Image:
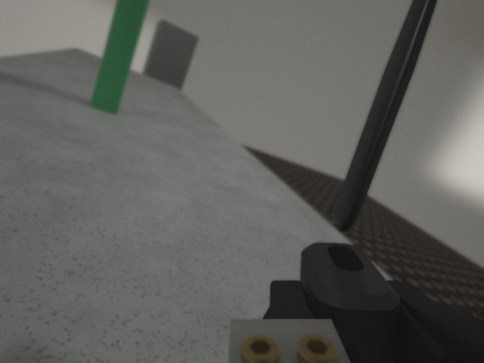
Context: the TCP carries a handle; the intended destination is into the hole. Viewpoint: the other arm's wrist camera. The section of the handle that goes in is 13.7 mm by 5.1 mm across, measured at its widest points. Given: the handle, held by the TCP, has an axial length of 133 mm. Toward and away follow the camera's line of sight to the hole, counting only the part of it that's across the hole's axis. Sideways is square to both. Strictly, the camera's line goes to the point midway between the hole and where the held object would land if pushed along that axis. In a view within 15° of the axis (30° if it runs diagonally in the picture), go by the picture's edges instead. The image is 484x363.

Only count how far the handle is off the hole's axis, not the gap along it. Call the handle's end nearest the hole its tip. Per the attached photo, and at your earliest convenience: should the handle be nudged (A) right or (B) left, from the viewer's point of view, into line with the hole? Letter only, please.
A

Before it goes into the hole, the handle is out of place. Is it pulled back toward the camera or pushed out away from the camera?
Pushed out

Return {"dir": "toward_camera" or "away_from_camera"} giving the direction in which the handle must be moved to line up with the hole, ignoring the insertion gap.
{"dir": "toward_camera"}

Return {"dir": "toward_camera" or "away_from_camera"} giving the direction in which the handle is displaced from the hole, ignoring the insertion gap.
{"dir": "away_from_camera"}

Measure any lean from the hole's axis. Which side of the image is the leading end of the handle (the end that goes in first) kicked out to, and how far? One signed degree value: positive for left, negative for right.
15°

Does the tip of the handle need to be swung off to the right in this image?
Yes.

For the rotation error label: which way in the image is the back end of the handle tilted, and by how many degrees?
Right, 15°
